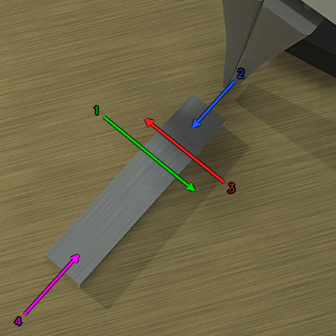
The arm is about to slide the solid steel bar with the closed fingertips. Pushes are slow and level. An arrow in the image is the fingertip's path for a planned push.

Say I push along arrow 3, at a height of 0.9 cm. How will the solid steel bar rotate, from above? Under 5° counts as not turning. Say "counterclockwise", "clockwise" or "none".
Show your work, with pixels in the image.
The push goes from (223, 181) to (146, 119).
In the image, it goes mostly left.
The center of mass is at (137, 188).
The push's line passes above the center of mass.
Pushing left, above the center of mass, turns it counterclockwise.
Answer: counterclockwise
